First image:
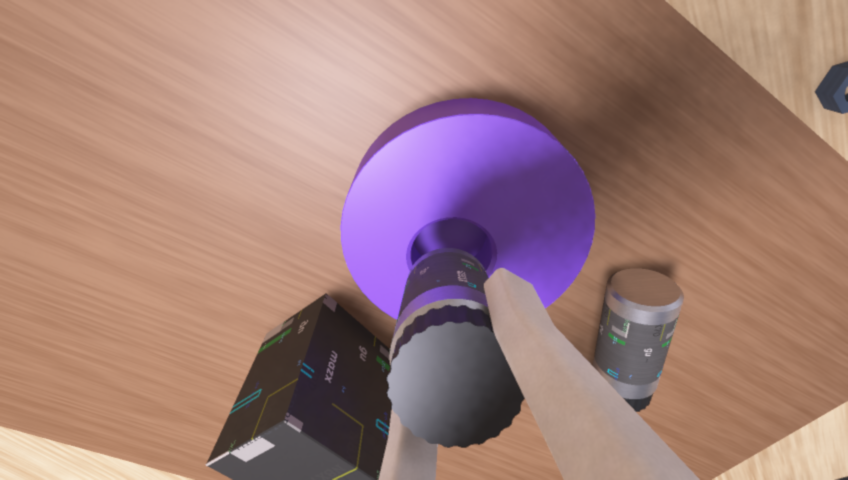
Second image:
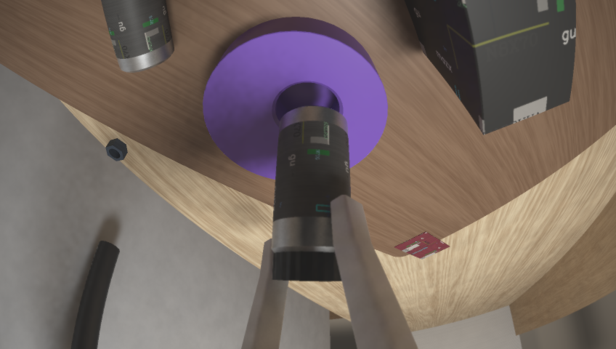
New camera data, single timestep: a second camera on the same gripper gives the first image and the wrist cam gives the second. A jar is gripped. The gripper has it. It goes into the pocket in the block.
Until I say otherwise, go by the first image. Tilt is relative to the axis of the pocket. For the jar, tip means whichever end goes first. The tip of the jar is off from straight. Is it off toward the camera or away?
away

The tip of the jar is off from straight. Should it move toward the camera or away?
toward

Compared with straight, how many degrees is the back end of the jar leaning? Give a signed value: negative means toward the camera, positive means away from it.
-20°

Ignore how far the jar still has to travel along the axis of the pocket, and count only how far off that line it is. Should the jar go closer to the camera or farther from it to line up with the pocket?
Closer

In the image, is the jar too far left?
Yes

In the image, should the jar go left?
No

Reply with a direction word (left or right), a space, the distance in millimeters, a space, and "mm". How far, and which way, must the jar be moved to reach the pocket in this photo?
right 3.2 mm
